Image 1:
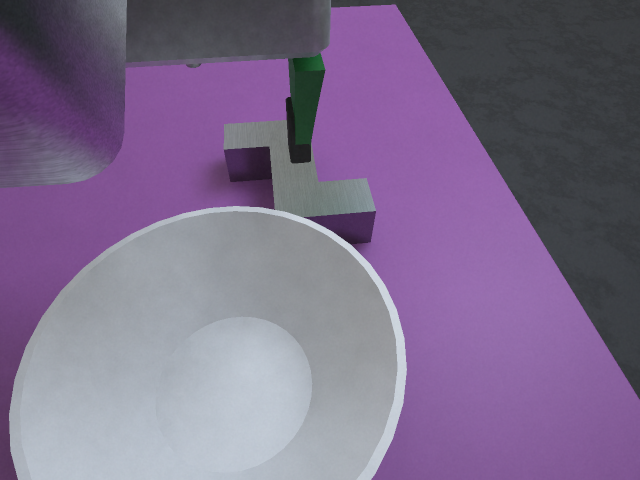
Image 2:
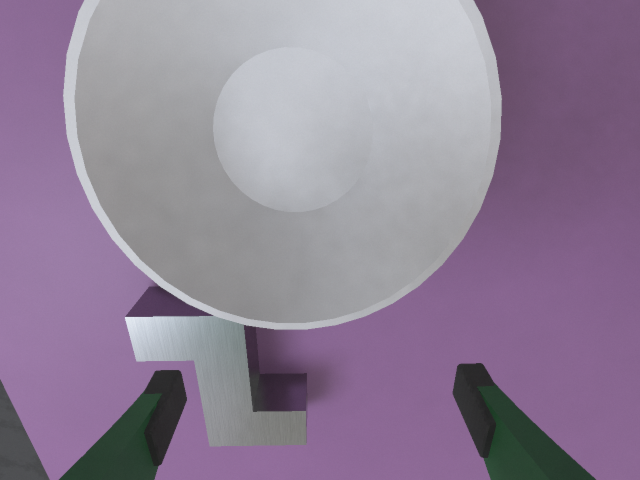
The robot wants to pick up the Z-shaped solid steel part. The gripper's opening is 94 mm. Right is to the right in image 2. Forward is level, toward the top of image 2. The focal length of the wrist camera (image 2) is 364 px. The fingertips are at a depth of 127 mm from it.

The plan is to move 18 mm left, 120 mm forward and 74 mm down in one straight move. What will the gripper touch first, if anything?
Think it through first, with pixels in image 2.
Path of the gripper's tip: (319, 382) to (272, 15)
Height above the table: 84 mm to 10 mm
After 97 mm, a finger hits the bowl at (136, 106).
Answer: The bowl

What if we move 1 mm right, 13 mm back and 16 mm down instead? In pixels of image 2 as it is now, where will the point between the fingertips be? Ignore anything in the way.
(322, 376)

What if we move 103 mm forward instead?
(319, 48)

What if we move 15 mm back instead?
(319, 413)

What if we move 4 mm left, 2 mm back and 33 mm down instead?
(310, 328)

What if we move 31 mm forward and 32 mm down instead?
(318, 261)

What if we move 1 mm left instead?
(316, 382)

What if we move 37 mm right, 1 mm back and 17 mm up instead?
(439, 425)
